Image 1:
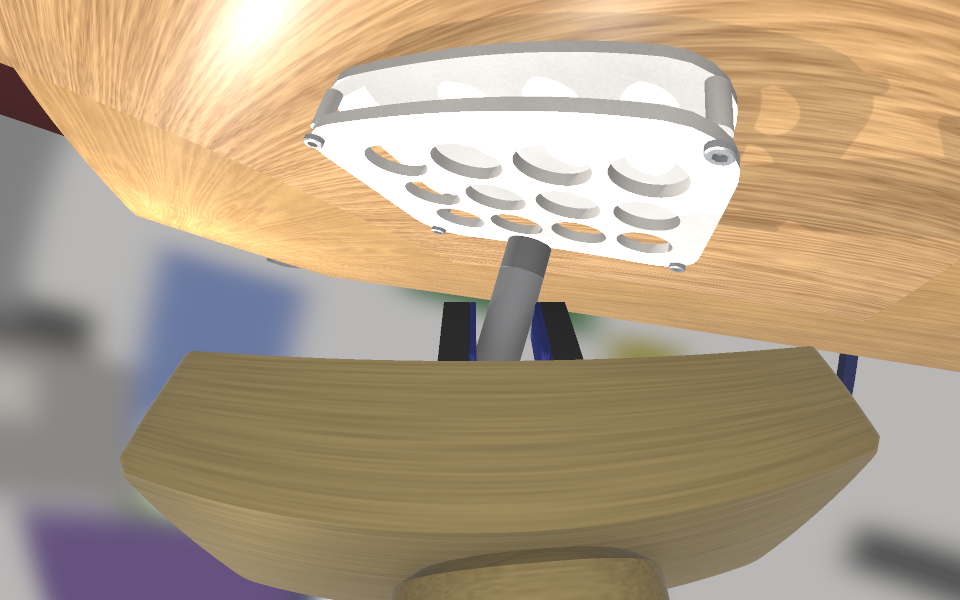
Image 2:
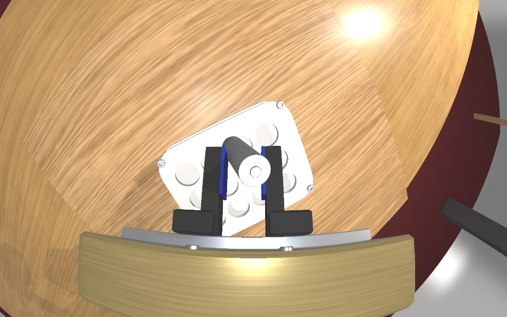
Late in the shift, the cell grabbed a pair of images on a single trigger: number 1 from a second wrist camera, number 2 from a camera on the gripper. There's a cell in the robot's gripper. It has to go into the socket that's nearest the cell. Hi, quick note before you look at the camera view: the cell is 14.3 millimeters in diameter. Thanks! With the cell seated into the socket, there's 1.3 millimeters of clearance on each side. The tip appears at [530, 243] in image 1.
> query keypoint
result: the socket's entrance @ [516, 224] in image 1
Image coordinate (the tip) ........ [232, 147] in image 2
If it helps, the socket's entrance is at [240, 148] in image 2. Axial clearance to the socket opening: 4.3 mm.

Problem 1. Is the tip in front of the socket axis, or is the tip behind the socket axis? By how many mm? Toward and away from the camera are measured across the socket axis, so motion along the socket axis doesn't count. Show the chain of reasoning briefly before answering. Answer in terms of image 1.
Image 1: tip at [530, 243], socket at [516, 224]
Image 2: tip at [232, 147], socket at [240, 148]
Let g be the gap along the axis, d the offset away from image 1's camera, and s the offset to the right in image 1
s ≈ 5.7 mm
In image 1 it looks 4.8 mm out along the axis: 0.95 g + 0.3 d - 0.01 s = 4.8
In image 2 it looks -3.7 mm out along the axis: 0.27 g - 0.8 d - 0.54 s = -3.7
Solving: g = 4.4 mm, d = 2.3 mm
So: 2.3 mm behind
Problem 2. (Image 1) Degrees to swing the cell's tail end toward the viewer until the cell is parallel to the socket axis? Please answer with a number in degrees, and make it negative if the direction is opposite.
0
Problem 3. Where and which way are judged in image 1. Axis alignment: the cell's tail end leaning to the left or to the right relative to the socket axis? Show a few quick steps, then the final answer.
Tip at [530, 243]
30 mm back along its center line: [504, 333]
If it were straight, that would be at [508, 334]
The difference has a component of 4.3 px to the left
At about 3.21 px/mm, that's 4.3 / 3.21 = 1.3 mm
Its tail end leans asin(1.3 / 30) = 2° that way, so its tip points to the right
So: Left
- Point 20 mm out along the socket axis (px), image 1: [501, 284]
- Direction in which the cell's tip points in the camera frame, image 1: [0.29, -0.95, 0.09]
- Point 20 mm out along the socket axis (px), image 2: [246, 155]
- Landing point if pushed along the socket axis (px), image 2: [231, 145]
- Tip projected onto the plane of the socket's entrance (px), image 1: [533, 230]
